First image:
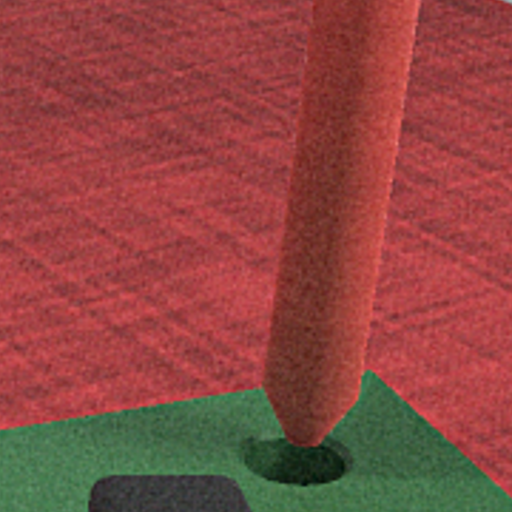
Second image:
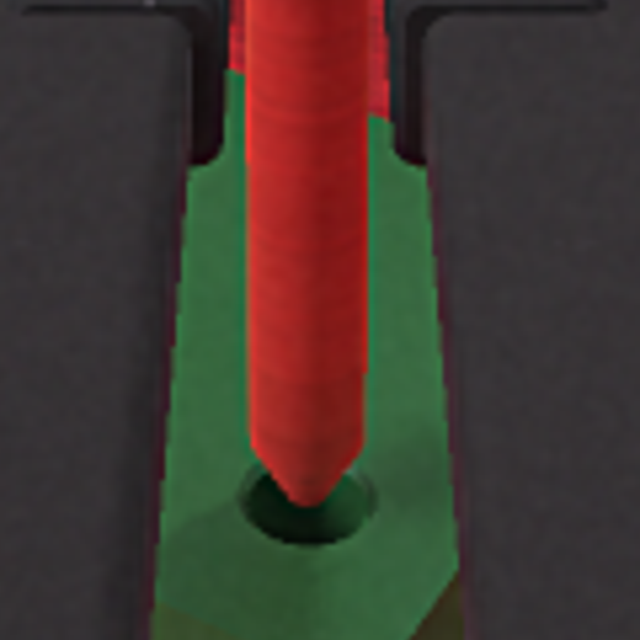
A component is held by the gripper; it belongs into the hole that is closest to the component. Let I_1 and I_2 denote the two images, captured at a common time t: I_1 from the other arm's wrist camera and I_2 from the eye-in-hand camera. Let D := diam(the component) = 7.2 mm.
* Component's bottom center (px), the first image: (303, 439)
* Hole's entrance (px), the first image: (295, 456)
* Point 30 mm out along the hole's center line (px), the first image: (328, 87)
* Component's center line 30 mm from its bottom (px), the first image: (356, 67)
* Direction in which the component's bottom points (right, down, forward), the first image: [-0.02, 0.89, 0.45]
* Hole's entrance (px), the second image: (307, 496)
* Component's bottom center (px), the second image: (307, 490)
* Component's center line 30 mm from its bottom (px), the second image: (307, 70)
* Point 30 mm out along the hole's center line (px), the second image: (322, 70)
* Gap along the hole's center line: 0.1 cm
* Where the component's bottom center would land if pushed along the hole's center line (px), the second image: (307, 506)
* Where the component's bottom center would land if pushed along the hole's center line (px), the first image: (301, 452)

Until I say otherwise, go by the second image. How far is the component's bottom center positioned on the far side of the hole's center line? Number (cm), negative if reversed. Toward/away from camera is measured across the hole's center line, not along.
-0.1

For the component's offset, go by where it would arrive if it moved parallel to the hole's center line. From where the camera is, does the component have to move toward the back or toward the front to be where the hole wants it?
back

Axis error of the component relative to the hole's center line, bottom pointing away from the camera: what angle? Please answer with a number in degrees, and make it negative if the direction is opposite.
2

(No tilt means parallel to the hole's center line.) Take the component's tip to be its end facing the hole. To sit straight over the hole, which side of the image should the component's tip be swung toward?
Left

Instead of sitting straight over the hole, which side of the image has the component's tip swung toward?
Right

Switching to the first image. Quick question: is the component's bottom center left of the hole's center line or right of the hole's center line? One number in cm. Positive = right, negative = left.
0.0
